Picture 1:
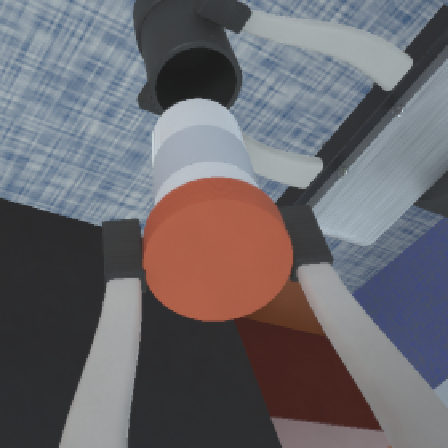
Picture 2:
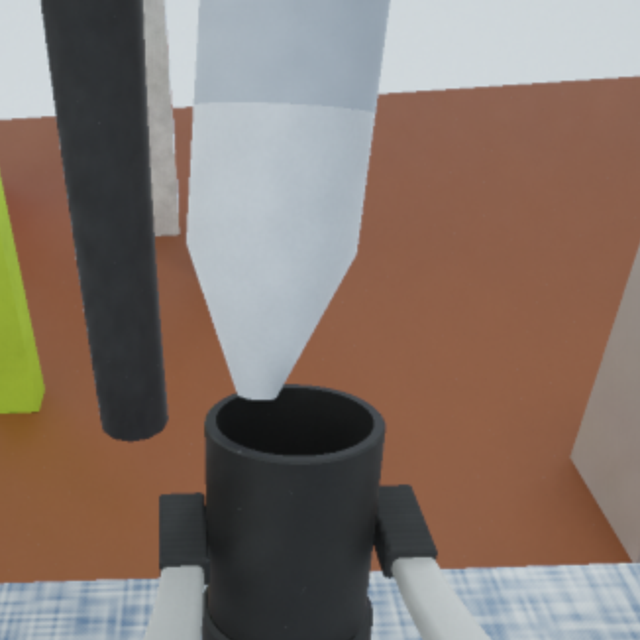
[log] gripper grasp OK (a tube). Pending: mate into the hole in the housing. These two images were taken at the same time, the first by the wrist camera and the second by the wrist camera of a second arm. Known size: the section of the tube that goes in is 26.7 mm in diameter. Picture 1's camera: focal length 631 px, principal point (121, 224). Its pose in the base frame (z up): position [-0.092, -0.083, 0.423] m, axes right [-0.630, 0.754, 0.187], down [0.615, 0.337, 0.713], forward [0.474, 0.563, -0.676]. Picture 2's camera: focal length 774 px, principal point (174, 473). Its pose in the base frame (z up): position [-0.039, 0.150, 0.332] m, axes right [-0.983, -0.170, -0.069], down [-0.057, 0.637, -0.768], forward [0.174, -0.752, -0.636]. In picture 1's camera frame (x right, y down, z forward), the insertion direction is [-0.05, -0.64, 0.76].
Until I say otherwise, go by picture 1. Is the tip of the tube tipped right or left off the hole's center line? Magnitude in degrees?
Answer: 2° right

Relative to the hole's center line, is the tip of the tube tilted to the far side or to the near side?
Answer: Far side

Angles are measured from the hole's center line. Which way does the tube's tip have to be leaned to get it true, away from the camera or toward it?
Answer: Toward

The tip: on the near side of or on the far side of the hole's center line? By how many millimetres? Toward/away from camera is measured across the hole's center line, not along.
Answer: 5.4 mm to the far side
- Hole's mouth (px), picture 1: (195, 85)
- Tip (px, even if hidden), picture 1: (190, 111)
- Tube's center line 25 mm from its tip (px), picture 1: (196, 142)
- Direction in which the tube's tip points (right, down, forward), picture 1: [0.03, -0.53, 0.85]
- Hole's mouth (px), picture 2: (293, 418)
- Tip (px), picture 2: (257, 394)
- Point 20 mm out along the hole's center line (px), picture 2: (298, 306)
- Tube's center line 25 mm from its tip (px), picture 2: (271, 240)
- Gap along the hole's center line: 5.4 mm
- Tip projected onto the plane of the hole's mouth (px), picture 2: (256, 423)
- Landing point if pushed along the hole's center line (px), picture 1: (188, 103)

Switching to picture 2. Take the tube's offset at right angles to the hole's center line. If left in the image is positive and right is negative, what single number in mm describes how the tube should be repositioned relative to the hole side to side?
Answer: -6.4 mm
